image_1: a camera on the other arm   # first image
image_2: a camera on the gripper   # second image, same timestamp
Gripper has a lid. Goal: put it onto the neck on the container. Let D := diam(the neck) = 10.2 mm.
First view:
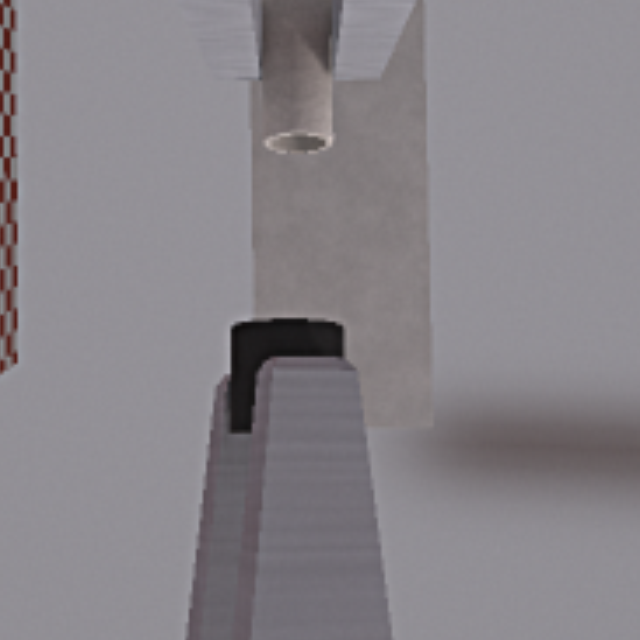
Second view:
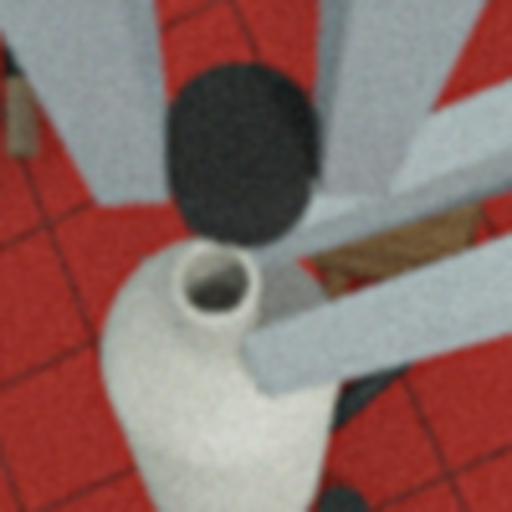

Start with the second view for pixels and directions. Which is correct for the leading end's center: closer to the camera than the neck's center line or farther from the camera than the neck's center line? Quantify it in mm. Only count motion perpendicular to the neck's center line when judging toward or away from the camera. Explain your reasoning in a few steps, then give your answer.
The second view: leading end at (242, 181), neck at (215, 281)
The first view: leading end at (287, 326), neck at (297, 143)
Let g be the gap along the axis, d the offset away from the second view's camera, and s the offset to the right in the second view
s ≈ 3.6 mm
In the second view it looks 10.0 mm out along the axis: 0.28 g + 0.96 d - 0.03 s = 10.0
In the first view it looks 24.2 mm out along the axis: 0.96 g - 0.08 d - 0.28 s = 24.2
Solving: g = 26.5 mm, d = 2.8 mm
Final answer: Farther, 2.8 mm
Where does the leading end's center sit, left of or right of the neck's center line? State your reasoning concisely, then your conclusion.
Leading end at (242, 181), neck at (215, 281)
Gap along the axis ≈ 26.6 mm
Pushed straight on, it lands at (244, 257)
Its miss has a component of 30.7 px right
Scale that way ≈ 8.43 px/mm
Offset = 30.7 / 8.43 = 3.6 mm
Final answer: Right
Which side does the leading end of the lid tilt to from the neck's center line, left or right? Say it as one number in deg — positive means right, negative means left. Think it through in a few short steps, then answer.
Leading end at (242, 181)
10 mm back along its center line: (241, 146)
If it were straight, that would be at (241, 146)
The difference has a component of 0.0 px right
At about 10.28 px/mm, that's 0.0 / 10.28 = 0.0 mm
Its back end leans asin(0.0 / 10) = 0° that way
Final answer: 0
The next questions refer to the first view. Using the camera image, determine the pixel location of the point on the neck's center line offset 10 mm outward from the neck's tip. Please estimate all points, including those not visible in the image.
(298, 211)
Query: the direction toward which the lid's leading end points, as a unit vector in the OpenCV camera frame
[0.00, -0.95, 0.32]
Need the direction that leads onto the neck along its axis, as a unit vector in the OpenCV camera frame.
[0.00, -0.95, 0.32]
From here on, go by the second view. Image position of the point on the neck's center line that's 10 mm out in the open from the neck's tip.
(213, 256)
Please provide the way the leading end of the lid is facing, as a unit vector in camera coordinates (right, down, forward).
[0.02, 0.29, 0.96]
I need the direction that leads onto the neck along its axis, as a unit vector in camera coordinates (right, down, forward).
[0.02, 0.29, 0.96]
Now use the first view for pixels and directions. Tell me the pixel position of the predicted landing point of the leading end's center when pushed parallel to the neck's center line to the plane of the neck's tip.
(286, 135)
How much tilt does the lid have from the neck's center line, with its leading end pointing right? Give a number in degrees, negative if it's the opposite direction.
0
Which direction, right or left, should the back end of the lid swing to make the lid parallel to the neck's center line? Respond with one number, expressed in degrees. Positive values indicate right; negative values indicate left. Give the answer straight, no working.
0
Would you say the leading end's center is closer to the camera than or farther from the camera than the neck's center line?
Closer
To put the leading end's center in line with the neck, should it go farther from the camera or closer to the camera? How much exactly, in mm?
Farther, 4.2 mm
